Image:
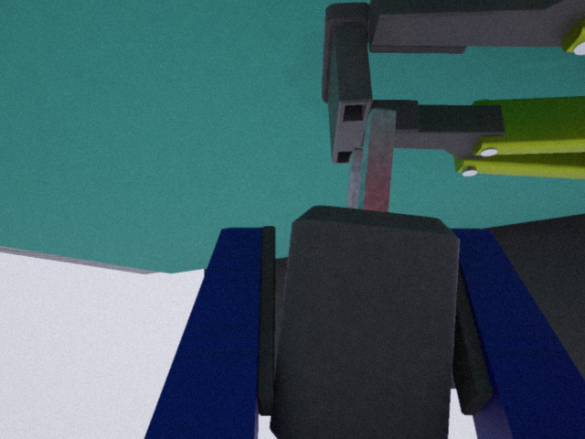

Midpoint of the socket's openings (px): [349, 137]
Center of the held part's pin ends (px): [369, 135]
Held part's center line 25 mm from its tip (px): [358, 265]
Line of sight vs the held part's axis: 71°
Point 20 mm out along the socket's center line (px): [356, 218]
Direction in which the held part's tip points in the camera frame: [0.11, -0.98, 0.15]
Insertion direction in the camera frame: [-0.04, -0.95, 0.30]
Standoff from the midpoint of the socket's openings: 9.9 mm
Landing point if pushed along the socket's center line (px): [365, 90]
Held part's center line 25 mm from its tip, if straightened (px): [381, 263]
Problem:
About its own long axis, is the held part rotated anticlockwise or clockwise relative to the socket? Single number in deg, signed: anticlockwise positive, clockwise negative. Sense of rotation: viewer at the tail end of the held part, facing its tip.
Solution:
-3
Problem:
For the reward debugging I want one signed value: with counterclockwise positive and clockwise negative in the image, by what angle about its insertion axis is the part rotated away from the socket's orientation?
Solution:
-3°
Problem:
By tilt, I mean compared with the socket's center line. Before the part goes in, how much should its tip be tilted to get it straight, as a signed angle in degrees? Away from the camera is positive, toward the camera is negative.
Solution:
+7°
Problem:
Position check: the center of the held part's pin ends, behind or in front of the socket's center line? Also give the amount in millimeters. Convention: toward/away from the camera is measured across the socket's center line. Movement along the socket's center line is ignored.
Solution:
19.4 mm in front
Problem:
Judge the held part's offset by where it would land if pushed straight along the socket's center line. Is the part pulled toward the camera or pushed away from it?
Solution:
pulled
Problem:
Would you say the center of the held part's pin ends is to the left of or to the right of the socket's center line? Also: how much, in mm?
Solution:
4.2 mm right
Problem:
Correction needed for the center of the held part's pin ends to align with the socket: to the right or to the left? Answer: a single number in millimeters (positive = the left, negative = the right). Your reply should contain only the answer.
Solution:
4.2
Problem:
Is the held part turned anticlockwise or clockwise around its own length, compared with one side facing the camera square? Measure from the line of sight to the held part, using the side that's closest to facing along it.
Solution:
Clockwise
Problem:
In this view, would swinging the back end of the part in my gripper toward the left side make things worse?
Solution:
Yes
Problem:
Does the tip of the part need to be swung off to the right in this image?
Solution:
No.
